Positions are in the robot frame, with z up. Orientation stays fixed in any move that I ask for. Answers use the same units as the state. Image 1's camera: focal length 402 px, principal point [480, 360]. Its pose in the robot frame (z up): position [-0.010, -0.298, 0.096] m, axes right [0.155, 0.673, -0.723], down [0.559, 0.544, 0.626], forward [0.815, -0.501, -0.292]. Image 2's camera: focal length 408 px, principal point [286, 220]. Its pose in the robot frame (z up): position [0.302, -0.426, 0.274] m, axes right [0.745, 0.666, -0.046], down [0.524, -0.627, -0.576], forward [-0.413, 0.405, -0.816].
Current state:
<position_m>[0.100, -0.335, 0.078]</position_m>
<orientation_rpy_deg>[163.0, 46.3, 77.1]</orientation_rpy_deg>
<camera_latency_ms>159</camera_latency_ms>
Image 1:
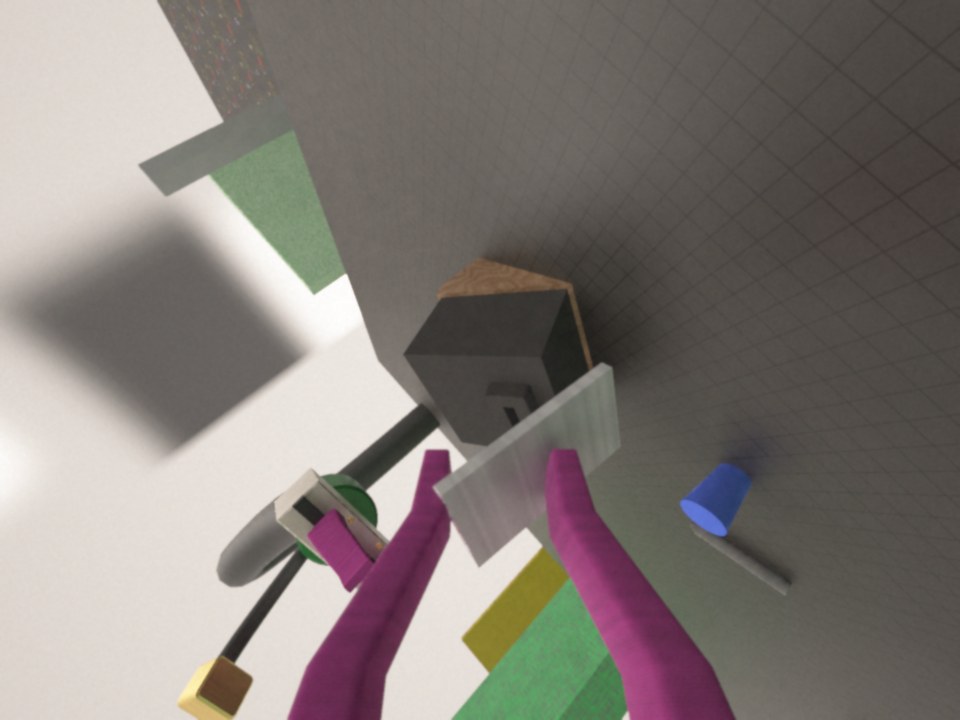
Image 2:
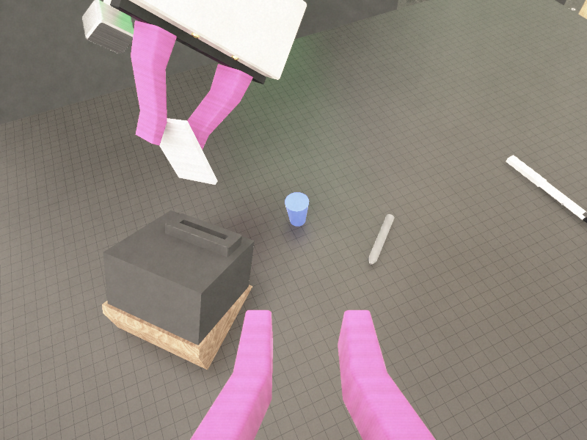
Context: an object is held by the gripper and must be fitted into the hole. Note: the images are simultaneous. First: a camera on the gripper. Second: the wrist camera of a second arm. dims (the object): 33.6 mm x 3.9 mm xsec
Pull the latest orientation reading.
[163.0, 46.3, 77.1]
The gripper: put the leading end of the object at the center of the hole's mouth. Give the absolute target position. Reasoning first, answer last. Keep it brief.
Now at [0.100, -0.335, 0.078]
Move by [0.047, -0.032, 0.013]
x: 0.100 + 0.047 = 0.147
y: -0.335 - 0.032 = -0.367
z: 0.078 + 0.013 = 0.091
=> [0.147, -0.367, 0.091]
